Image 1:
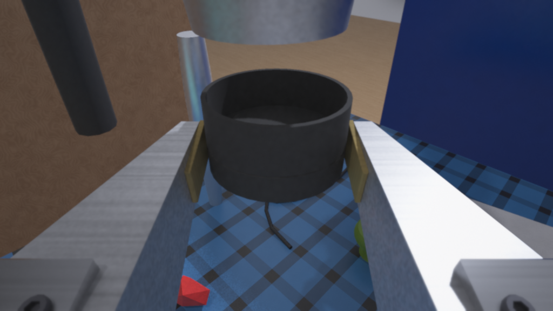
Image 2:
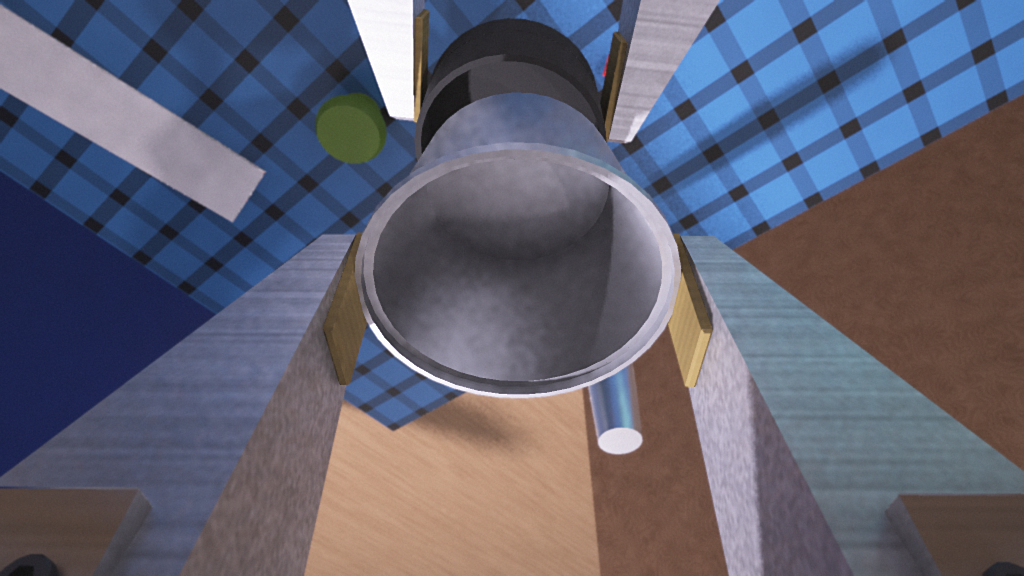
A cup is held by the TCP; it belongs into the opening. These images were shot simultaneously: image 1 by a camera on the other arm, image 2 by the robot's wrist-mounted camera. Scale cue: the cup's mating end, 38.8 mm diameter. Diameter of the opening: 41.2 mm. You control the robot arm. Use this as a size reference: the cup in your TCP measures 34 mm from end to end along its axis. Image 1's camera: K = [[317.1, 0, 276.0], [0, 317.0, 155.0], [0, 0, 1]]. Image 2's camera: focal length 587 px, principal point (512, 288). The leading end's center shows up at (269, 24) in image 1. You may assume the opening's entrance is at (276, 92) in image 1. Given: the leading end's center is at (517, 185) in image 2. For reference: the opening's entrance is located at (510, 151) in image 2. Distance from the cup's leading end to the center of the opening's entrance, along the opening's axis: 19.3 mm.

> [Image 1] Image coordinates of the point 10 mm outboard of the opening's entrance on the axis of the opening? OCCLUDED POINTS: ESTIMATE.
(276, 58)

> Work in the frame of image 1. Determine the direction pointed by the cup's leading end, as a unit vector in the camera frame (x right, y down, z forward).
[0.01, 0.83, 0.56]

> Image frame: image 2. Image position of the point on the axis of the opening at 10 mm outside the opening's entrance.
(509, 173)

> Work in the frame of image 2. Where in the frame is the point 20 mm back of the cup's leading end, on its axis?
(517, 244)

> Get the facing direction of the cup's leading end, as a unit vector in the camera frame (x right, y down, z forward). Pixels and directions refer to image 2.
[0.01, -0.65, 0.76]

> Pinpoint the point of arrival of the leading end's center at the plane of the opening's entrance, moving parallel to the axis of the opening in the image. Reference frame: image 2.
(519, 140)

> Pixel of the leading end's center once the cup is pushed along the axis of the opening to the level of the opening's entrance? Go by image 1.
(270, 96)

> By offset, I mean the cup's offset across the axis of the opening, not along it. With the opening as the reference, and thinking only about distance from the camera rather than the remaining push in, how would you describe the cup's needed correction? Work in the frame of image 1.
Further from the camera

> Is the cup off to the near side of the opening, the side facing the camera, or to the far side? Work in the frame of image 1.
near

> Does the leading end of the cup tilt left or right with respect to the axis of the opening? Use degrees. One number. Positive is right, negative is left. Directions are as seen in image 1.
+1
